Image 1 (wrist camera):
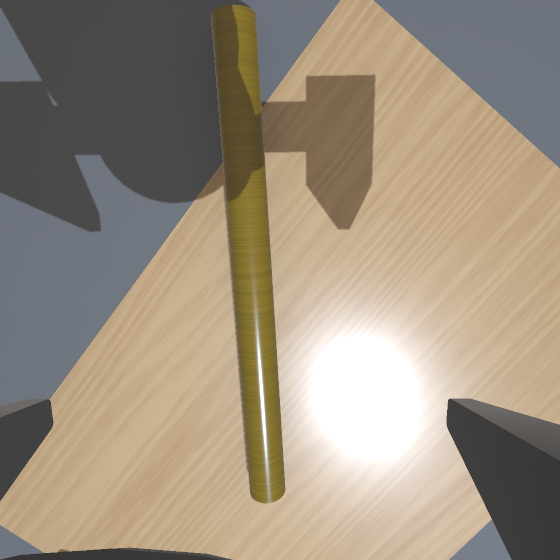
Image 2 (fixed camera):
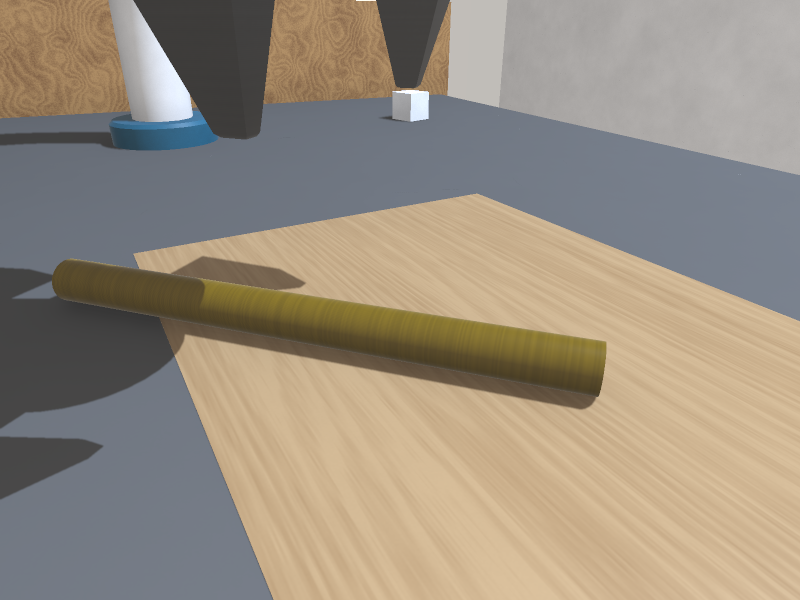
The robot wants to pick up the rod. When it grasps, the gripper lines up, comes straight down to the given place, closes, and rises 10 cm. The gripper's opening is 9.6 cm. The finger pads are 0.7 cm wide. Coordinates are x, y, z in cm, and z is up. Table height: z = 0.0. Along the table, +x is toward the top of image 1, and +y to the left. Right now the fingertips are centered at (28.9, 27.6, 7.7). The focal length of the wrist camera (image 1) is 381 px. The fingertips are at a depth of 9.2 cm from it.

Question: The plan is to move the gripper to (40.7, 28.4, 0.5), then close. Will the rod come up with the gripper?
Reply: Yes

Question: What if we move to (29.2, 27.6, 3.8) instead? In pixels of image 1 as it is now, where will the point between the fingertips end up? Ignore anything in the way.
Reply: (260, 345)

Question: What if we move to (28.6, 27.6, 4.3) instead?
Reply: (258, 367)

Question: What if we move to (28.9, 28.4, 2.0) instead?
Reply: (243, 334)

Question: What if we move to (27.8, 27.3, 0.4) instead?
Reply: (271, 348)

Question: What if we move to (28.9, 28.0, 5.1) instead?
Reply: (244, 367)

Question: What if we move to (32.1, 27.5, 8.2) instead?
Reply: (250, 289)

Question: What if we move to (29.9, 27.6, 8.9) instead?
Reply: (240, 399)
